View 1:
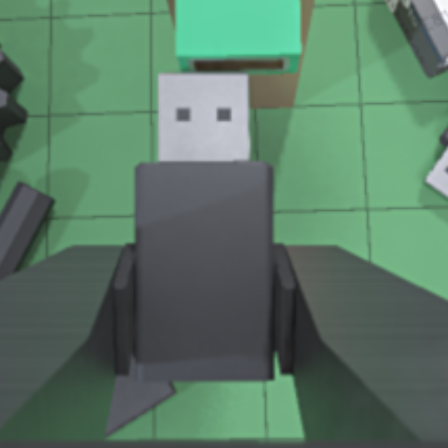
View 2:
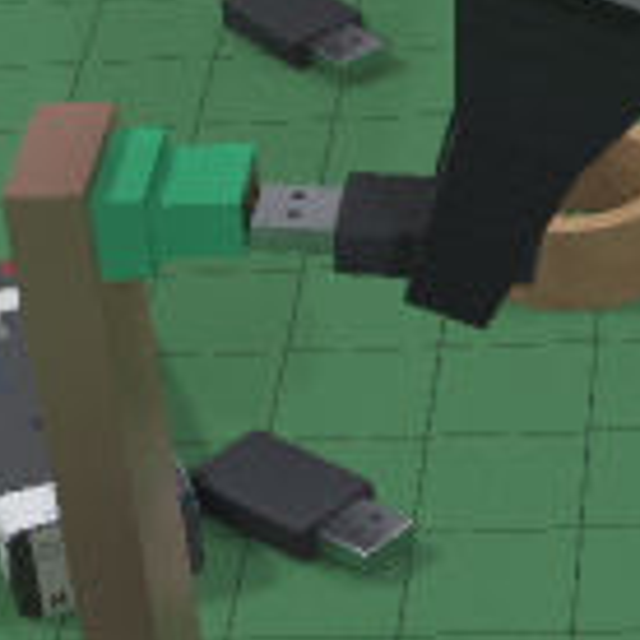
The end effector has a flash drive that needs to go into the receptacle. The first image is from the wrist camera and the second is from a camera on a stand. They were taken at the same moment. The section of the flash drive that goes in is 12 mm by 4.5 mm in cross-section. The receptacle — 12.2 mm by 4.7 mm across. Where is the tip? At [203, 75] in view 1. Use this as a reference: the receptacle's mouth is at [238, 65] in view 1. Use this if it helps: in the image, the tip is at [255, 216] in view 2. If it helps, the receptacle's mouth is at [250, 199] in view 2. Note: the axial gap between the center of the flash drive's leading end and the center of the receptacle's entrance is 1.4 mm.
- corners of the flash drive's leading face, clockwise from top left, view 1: [158, 72], [248, 72], [246, 78], [160, 78]
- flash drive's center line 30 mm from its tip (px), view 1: [204, 300]
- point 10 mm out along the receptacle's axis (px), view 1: [239, 137]
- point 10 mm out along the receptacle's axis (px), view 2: [320, 197]
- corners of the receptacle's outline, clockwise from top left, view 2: [255, 163], [259, 191], [246, 237], [242, 208]
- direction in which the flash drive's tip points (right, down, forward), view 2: [-0.99, -0.06, 0.09]
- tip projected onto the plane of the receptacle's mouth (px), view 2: [245, 216]
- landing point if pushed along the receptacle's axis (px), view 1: [203, 65]
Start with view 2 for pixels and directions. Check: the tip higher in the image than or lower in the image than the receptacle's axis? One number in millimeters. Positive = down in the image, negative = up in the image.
+2.4
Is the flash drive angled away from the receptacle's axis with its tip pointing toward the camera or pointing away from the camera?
toward
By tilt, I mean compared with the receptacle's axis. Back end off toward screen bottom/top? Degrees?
Toward screen bottom, 5°
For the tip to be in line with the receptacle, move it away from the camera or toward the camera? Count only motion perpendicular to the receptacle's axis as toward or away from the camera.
away
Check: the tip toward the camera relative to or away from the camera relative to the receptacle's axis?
toward
